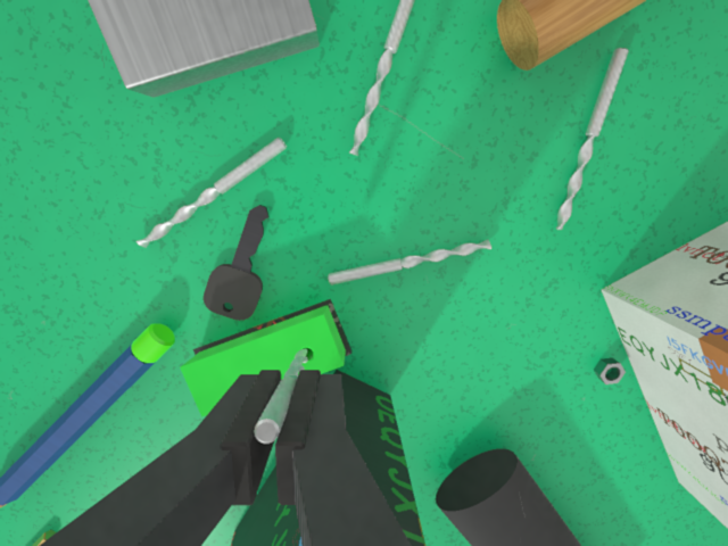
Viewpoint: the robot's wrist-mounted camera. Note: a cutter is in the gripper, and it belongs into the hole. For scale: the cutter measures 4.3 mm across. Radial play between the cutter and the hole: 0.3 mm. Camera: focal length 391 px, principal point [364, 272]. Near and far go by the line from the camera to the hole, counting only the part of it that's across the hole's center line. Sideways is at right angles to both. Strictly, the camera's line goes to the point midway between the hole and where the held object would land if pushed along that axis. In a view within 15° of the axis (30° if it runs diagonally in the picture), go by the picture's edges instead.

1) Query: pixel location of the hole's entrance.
[306, 354]

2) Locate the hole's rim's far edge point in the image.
[303, 360]

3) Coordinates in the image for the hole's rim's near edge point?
[309, 348]

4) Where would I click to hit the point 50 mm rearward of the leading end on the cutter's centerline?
[278, 406]

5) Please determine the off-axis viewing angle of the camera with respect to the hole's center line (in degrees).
20°

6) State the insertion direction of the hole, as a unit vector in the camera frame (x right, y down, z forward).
[-0.01, -0.12, 0.99]

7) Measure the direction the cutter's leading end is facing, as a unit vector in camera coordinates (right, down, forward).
[-0.05, -0.01, 1.00]

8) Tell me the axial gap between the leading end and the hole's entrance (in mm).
6.4 mm

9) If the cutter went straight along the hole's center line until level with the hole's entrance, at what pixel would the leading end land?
[305, 348]

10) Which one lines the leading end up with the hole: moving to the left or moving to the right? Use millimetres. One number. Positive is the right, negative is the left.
1.1

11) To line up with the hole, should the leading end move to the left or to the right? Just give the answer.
Right

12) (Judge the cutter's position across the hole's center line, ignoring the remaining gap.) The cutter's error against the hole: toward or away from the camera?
Toward

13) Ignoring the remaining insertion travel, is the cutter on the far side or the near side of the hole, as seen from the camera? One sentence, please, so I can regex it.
It is on the near side.

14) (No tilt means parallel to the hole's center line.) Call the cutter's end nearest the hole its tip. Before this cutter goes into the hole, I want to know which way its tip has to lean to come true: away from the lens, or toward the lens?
Toward the lens
